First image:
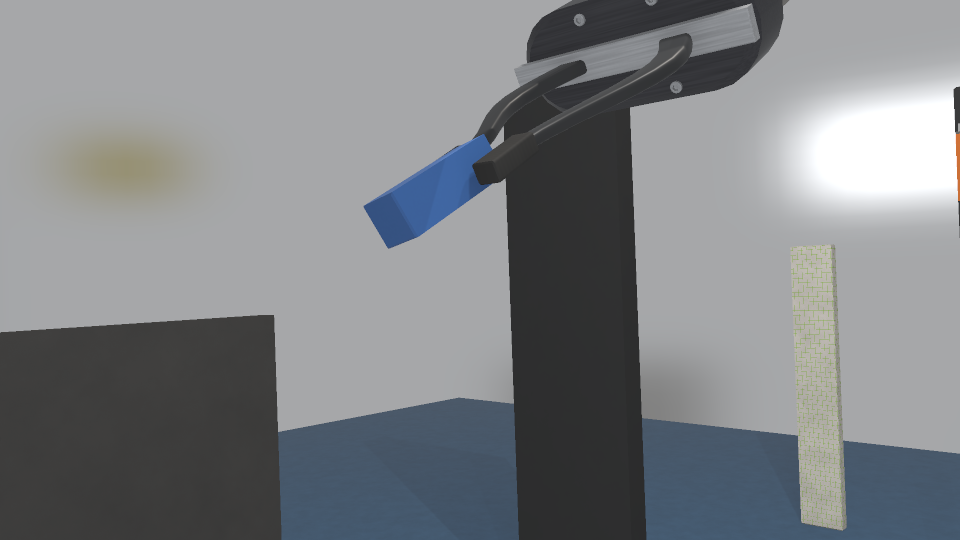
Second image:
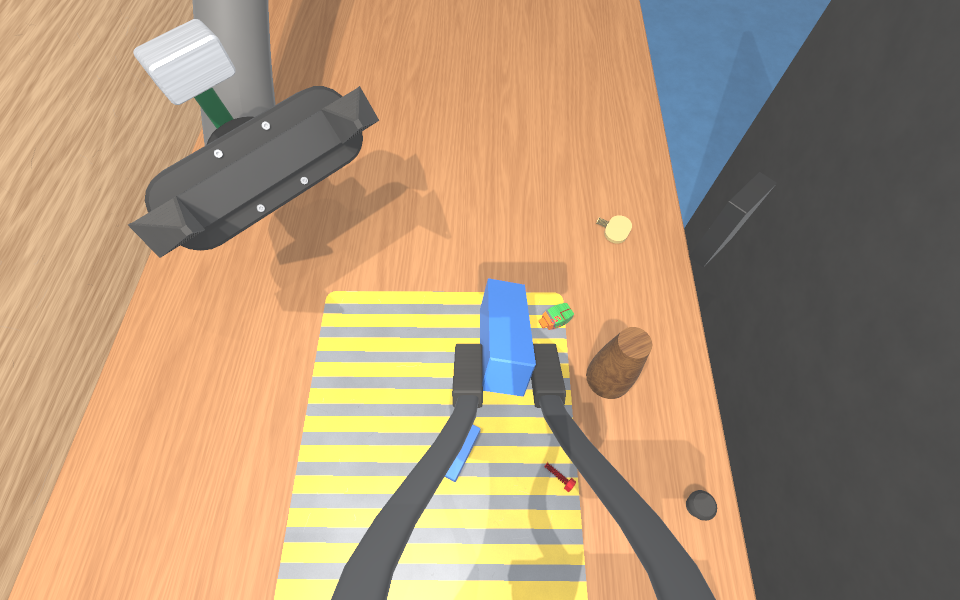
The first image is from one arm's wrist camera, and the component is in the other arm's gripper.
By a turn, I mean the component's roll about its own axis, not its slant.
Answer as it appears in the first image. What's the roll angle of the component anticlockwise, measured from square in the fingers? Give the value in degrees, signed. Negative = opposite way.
+12
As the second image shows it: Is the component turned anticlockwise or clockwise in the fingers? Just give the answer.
Clockwise
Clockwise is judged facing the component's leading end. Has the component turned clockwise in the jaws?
No
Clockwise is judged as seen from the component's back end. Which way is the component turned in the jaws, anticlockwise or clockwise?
Clockwise
